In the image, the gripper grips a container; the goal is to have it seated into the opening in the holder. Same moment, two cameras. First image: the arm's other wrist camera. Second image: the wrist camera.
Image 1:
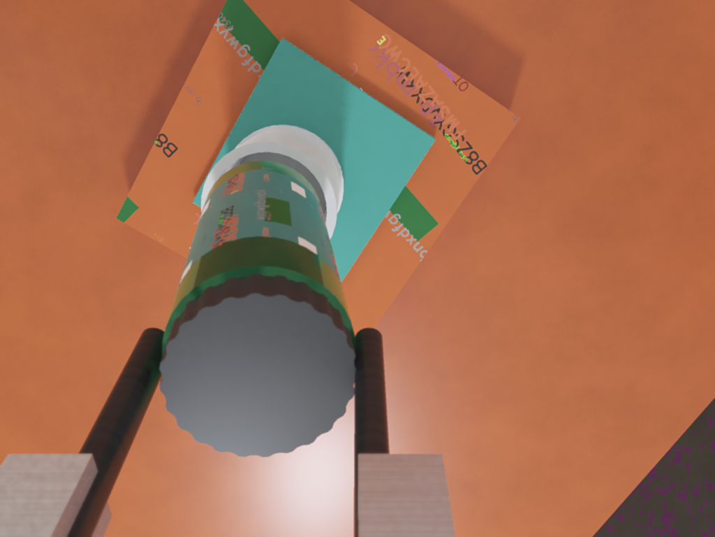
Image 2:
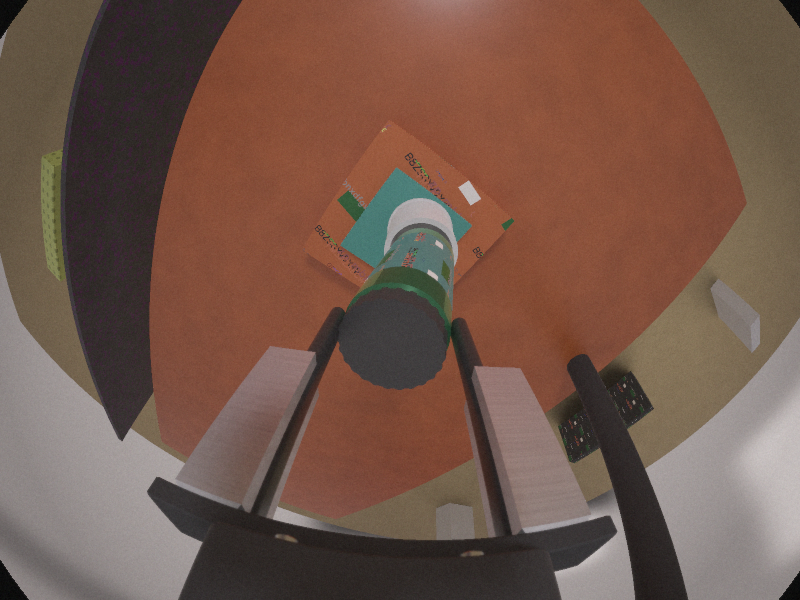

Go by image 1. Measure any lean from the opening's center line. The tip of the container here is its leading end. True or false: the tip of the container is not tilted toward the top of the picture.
False

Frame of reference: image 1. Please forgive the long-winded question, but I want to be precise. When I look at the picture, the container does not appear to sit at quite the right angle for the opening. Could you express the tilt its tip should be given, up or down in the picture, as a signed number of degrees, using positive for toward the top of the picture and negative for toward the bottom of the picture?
-5°

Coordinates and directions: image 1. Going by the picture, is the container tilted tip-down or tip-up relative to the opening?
tip-up

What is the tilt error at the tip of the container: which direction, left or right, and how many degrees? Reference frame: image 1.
Left, 8°

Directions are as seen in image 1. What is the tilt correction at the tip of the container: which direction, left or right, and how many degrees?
Right, 8°
